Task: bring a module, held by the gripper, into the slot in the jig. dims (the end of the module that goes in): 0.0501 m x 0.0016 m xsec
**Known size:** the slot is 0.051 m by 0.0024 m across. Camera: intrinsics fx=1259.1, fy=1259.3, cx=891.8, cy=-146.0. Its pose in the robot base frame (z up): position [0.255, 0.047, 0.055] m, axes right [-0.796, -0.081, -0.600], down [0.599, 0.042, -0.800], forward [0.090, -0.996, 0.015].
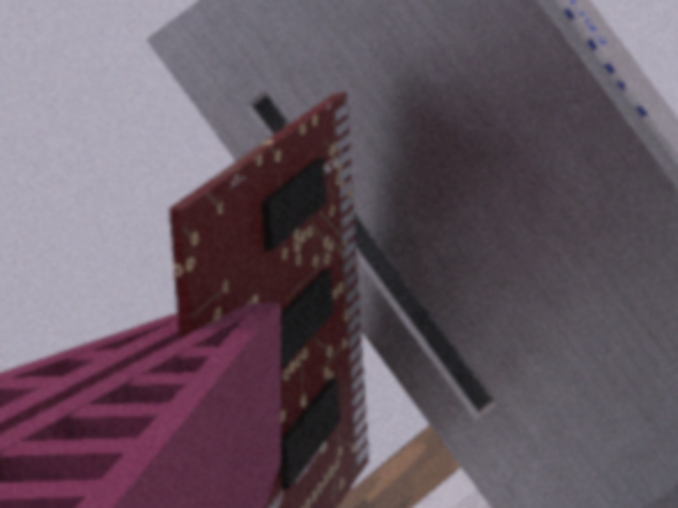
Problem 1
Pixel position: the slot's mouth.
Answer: (370, 254)
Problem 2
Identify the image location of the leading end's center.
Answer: (352, 279)
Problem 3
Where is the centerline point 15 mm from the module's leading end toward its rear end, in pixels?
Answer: (300, 335)
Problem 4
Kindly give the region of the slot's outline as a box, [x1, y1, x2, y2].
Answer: [249, 95, 491, 414]
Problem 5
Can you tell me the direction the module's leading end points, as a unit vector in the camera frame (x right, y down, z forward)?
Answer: [-0.01, -0.11, 0.99]
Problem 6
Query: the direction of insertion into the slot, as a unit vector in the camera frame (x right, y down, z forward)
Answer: [0.00, 0.02, 1.00]
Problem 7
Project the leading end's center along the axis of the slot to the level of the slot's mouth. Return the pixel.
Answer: (363, 271)
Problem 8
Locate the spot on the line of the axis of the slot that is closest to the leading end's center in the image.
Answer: (359, 262)
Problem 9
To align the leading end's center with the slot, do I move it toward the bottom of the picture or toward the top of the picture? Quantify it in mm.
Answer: up, 2.2 mm
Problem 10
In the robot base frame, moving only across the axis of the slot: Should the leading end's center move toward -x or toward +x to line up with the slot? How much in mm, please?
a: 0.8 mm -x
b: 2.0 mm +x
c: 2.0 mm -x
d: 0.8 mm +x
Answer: c
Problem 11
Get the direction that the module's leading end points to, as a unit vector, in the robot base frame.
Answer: [0.03, -0.99, 0.11]
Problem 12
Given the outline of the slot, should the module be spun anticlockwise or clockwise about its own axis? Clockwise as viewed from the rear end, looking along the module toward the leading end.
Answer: anticlockwise
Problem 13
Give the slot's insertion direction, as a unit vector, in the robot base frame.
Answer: [0.11, -0.99, 0.00]
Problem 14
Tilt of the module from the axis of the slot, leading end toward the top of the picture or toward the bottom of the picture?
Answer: up
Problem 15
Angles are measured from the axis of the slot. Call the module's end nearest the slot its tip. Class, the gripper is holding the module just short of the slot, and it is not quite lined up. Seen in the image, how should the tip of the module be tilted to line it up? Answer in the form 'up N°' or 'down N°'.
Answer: down 7.6°
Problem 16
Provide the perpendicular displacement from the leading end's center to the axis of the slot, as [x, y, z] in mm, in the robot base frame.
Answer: [-2.0, -0.2, 1.2]
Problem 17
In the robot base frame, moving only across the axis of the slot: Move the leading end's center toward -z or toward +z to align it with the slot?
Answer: +z
